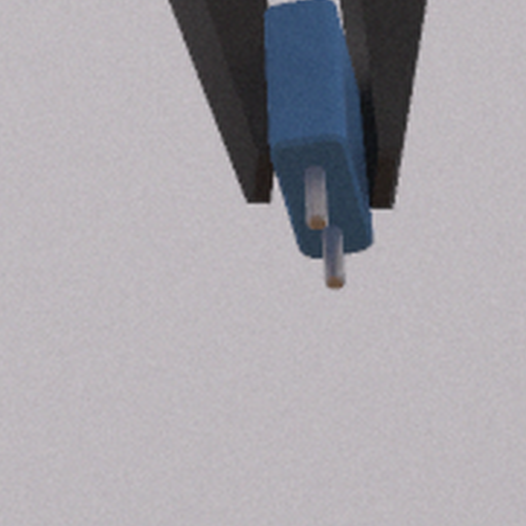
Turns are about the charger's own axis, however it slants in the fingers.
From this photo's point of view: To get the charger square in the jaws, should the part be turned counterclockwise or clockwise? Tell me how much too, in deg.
17° clockwise
